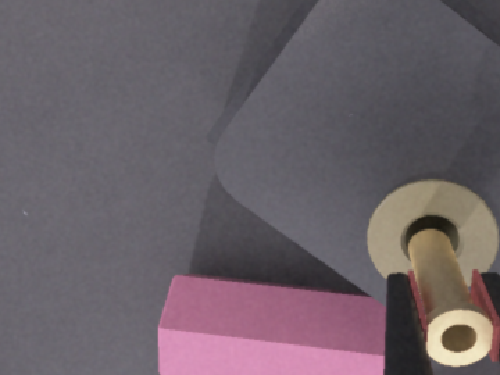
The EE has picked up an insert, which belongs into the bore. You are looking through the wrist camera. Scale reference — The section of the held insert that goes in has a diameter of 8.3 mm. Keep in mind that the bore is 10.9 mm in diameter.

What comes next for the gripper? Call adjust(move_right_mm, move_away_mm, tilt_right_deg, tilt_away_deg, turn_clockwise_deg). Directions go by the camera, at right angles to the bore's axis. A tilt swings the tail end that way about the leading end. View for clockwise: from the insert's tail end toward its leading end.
adjust(0.8, 0.1, -5, -6, 0)

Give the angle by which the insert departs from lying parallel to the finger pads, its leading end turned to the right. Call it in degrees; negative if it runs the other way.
0
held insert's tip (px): (429, 247)
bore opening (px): (432, 241)
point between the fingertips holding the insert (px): (441, 285)
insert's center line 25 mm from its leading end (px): (458, 336)
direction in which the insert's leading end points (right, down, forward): [0.02, -0.38, 0.93]
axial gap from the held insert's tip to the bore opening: 2 mm
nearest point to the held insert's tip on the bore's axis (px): (433, 247)
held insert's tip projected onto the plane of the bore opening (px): (428, 241)
